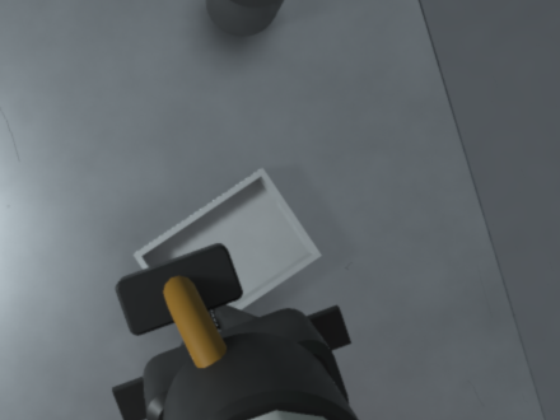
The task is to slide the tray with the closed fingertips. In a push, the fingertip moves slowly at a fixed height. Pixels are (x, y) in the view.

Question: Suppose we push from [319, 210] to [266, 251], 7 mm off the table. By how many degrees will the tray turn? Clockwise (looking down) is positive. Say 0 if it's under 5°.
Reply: 15

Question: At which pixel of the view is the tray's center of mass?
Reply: [225, 253]

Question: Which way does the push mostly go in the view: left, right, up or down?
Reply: left
